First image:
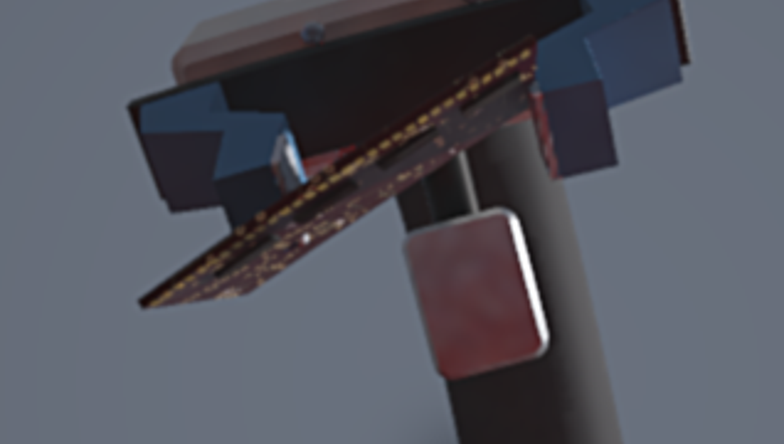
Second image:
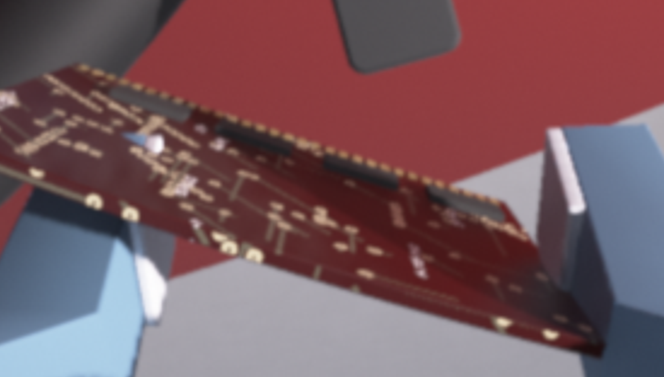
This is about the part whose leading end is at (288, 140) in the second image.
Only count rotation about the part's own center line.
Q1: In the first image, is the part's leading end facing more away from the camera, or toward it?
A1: toward

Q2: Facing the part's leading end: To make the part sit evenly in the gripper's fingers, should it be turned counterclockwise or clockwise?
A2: clockwise

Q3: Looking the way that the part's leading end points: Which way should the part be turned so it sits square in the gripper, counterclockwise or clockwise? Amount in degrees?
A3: counterclockwise, 19 degrees
